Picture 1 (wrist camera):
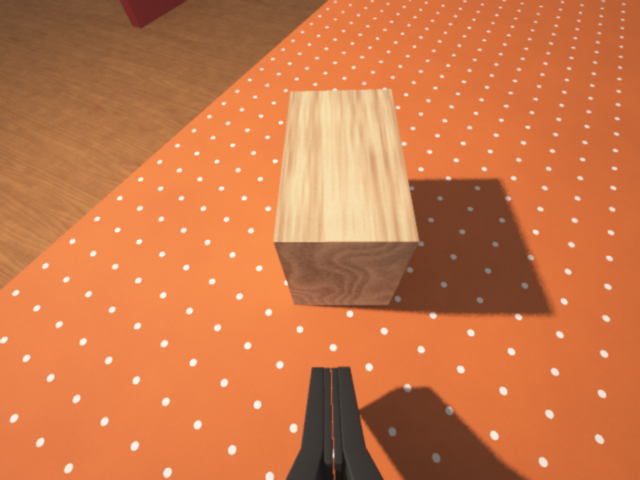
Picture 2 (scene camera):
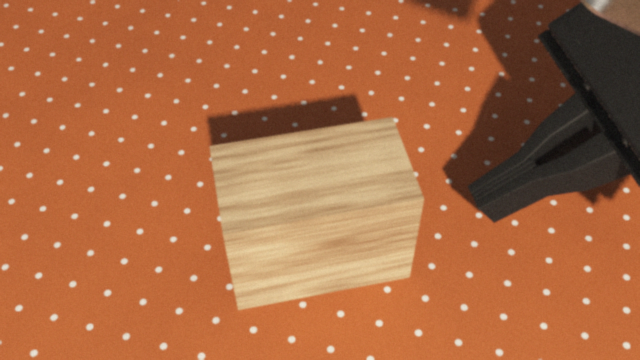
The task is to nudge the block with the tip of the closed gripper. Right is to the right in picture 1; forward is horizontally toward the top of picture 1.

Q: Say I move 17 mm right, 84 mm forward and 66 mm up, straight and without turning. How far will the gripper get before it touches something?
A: About 43 mm
